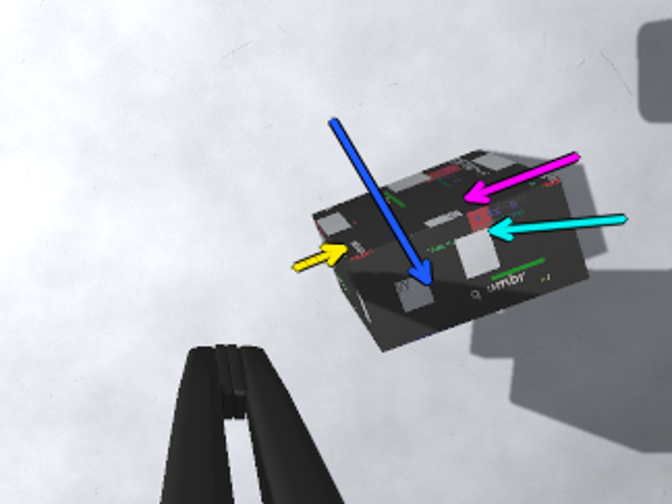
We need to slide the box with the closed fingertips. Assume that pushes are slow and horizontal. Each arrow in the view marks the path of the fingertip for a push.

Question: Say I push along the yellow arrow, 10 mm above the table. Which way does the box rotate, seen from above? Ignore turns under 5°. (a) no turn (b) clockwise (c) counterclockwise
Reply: a
